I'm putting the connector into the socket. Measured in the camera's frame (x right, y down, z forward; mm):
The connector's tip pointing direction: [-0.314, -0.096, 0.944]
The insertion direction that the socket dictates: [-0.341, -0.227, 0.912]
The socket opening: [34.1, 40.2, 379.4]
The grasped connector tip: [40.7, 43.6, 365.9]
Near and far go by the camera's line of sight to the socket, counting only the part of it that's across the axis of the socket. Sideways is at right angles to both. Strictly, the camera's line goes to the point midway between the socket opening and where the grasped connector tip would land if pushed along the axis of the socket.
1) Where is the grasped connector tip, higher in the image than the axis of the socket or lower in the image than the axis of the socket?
Higher
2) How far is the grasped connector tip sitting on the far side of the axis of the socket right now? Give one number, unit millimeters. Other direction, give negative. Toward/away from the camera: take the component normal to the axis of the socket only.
1.1
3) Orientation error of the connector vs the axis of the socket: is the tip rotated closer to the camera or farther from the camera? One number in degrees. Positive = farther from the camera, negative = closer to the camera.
6
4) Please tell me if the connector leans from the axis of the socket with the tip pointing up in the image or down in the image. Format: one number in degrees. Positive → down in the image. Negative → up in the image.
5
